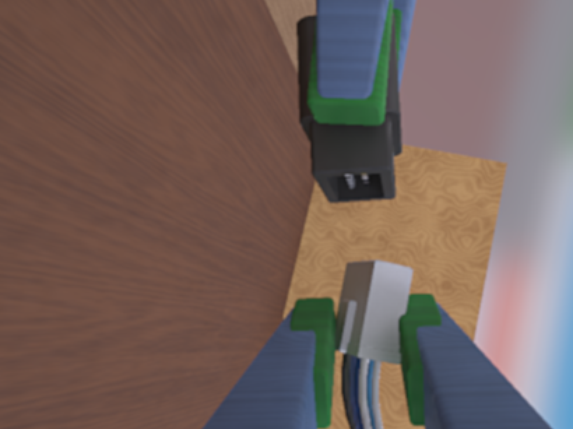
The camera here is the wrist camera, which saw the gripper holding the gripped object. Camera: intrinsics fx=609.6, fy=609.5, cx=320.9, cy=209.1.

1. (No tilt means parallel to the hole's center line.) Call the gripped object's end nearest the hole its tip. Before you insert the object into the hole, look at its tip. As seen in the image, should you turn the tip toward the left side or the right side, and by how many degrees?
The left side, 14 degrees
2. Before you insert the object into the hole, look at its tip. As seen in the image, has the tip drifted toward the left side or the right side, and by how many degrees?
The right side, 14 degrees
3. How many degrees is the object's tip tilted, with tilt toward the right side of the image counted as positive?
14°
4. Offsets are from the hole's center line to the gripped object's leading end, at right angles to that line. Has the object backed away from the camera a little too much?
Yes
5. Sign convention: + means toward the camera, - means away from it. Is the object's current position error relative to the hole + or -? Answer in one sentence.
The error is -.
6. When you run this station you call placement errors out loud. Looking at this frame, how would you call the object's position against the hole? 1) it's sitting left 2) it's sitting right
2
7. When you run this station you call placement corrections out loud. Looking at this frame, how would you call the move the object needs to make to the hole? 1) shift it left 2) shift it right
1
